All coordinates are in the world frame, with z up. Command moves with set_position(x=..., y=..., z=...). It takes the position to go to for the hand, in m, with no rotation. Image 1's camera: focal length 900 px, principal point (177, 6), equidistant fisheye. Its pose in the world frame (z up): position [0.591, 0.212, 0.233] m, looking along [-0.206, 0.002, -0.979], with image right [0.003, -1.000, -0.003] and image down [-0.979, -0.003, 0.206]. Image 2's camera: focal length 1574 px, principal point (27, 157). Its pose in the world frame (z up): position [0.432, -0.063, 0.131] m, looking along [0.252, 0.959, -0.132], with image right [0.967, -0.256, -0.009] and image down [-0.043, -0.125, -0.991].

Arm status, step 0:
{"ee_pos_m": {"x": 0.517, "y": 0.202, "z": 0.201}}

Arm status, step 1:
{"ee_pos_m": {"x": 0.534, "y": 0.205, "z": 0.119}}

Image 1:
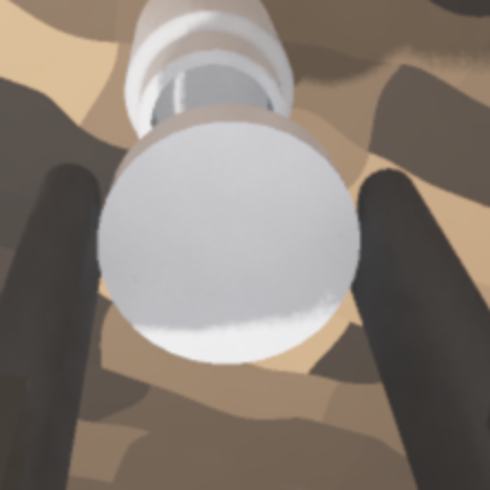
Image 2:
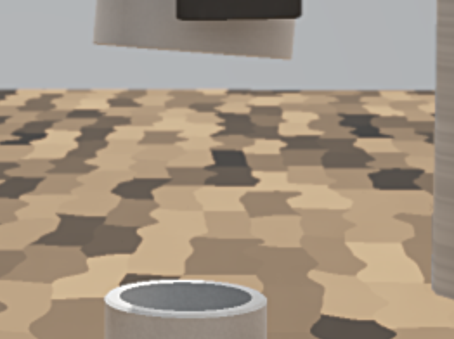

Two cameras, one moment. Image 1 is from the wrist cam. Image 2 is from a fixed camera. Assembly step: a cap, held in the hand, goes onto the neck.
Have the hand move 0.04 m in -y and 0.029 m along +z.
set_position(x=0.534, y=0.165, z=0.148)
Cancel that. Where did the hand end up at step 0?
{"x": 0.517, "y": 0.202, "z": 0.201}
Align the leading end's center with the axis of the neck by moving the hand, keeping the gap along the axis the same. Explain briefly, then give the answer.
Now at {"x": 0.534, "y": 0.205, "z": 0.119}
Move by {"x": -0.001, "y": 0.001, "z": 0.000}
x: 0.534 - 0.001 = 0.533
y: 0.205 + 0.001 = 0.206
z: 0.119 + 0.000 = 0.119
Answer: set_position(x=0.533, y=0.206, z=0.119)
